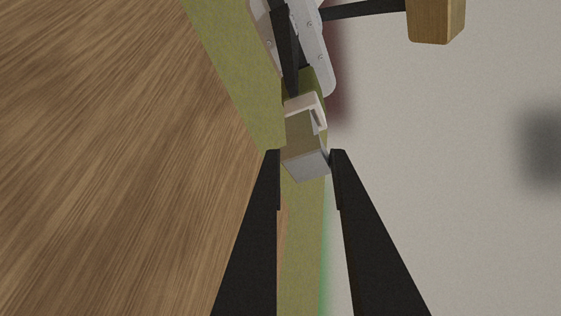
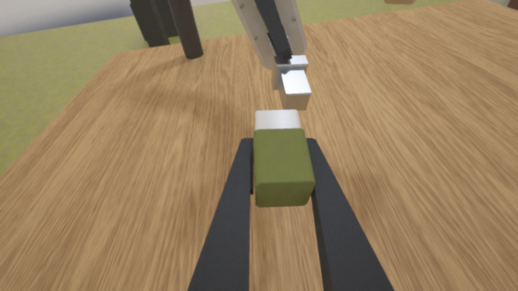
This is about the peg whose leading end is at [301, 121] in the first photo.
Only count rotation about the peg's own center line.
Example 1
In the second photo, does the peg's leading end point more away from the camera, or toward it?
Toward
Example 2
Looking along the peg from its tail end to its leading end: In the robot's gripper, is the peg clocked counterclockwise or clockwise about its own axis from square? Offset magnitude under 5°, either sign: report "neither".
Counterclockwise
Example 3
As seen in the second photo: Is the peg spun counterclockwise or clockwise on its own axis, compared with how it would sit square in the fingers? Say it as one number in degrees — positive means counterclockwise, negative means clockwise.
-25
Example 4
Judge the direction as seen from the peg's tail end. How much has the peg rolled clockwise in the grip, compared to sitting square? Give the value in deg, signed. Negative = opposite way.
-25
